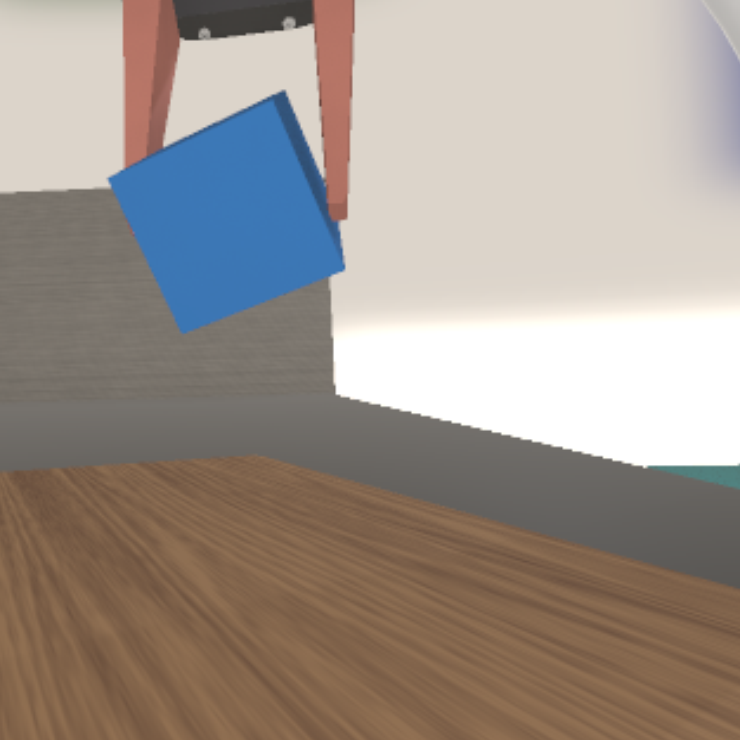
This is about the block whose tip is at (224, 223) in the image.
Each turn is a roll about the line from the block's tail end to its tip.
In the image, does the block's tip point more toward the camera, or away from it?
toward

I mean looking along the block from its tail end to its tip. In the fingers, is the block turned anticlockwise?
no

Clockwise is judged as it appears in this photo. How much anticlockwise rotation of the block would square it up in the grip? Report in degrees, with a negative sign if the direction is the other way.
-19

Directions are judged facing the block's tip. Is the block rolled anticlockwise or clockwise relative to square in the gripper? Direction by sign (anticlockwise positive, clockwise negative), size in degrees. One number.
19

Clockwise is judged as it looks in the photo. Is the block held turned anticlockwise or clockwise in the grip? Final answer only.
anticlockwise
